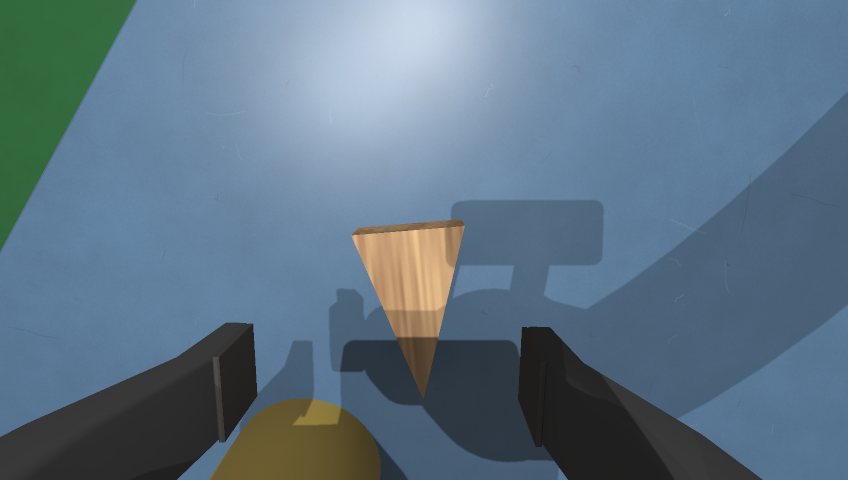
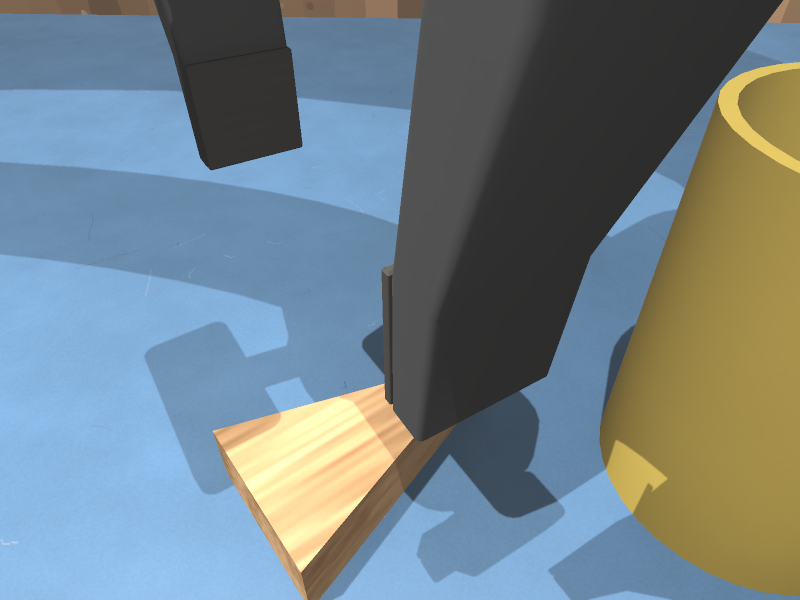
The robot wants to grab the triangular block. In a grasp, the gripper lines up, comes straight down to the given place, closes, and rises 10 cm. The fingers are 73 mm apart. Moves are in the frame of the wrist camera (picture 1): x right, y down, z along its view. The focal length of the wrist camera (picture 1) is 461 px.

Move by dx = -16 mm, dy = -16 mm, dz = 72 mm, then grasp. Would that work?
No.

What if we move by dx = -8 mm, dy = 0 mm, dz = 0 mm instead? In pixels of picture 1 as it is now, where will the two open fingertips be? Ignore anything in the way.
(226, 359) and (490, 363)

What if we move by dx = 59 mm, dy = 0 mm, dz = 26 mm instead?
(460, 339) and (680, 342)

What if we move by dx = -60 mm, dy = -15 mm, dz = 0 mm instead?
(37, 307) and (301, 310)

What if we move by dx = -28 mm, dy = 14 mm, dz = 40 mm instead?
(218, 368) and (419, 371)
